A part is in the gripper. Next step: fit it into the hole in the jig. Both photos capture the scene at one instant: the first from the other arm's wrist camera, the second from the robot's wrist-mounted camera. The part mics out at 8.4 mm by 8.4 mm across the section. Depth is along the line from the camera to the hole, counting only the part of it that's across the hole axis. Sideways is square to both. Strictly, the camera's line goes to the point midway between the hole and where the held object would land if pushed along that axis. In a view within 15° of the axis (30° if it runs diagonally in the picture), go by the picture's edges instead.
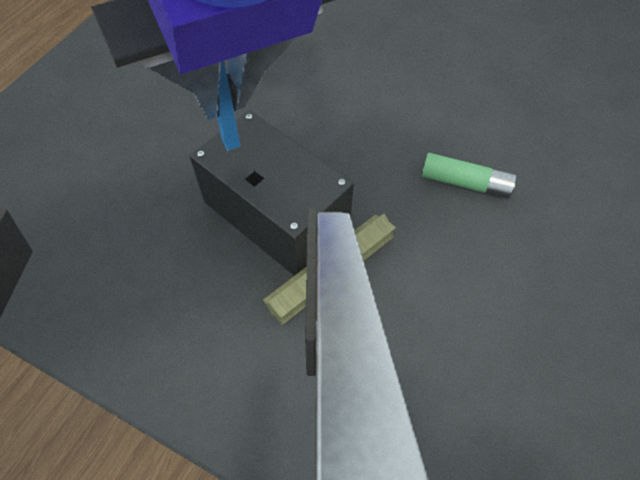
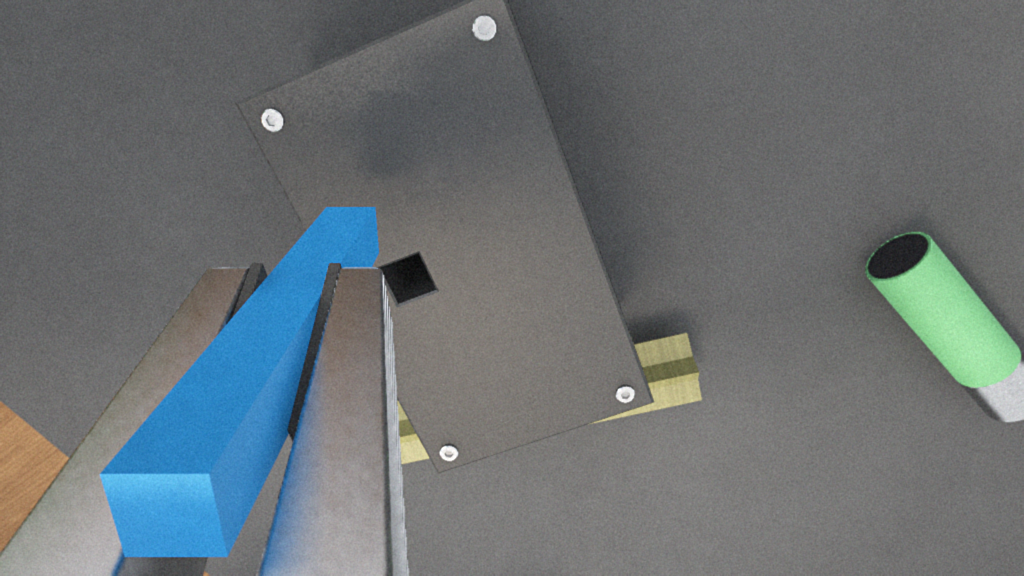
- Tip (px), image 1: (231, 143)
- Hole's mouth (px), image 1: (254, 178)
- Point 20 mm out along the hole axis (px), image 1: (251, 157)
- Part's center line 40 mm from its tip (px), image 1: (221, 94)
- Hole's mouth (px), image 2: (408, 279)
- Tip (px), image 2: (353, 230)
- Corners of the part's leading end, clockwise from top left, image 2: (326, 206), (375, 206), (379, 252), (331, 252)
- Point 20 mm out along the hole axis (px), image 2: (393, 321)
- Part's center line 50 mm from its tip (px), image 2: (258, 374)
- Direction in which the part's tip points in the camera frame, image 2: [0.00, -0.41, 0.91]
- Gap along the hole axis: 18.1 mm
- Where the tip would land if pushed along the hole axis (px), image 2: (372, 201)
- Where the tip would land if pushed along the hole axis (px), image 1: (235, 162)

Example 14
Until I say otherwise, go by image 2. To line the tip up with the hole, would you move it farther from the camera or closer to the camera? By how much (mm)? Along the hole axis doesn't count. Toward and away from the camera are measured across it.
Farther, 12.1 mm

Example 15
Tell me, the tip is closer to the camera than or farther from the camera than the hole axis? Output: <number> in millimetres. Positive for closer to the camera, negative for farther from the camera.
12.1

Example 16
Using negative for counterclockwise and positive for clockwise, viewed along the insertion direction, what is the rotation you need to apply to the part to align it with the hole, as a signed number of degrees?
-22°

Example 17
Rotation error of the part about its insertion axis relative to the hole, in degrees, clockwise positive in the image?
+22

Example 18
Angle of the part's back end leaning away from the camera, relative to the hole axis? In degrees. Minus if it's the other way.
0
